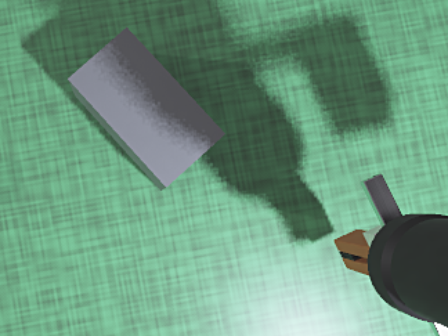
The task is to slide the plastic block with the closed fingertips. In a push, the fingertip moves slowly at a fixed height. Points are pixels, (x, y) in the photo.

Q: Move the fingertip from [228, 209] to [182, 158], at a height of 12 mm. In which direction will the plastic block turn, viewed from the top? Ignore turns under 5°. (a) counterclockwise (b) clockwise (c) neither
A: c
